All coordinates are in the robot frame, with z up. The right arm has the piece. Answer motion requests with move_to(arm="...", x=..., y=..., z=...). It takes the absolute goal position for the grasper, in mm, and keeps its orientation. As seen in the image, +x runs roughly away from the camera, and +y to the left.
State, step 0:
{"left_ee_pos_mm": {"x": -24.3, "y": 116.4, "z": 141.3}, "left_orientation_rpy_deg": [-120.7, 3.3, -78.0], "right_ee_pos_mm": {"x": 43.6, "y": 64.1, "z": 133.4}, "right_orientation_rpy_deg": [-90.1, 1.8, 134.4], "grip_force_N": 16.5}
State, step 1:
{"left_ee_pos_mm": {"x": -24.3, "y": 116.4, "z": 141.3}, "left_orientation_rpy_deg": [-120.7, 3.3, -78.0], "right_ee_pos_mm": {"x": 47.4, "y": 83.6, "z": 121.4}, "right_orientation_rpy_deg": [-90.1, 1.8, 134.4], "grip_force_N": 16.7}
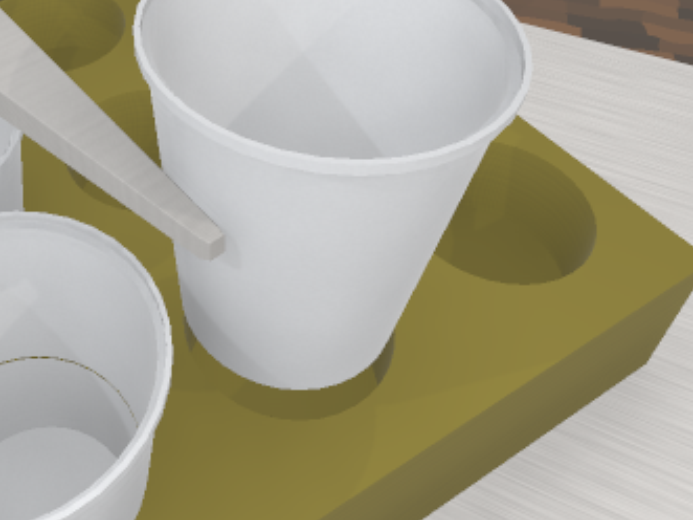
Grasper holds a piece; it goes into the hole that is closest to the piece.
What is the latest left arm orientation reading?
[-120.7, 3.3, -78.0]
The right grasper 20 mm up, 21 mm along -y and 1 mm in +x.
move_to(arm="right", x=48.4, y=62.6, z=141.4)
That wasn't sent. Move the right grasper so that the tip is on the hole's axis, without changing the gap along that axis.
move_to(arm="right", x=52.8, y=82.3, z=121.4)
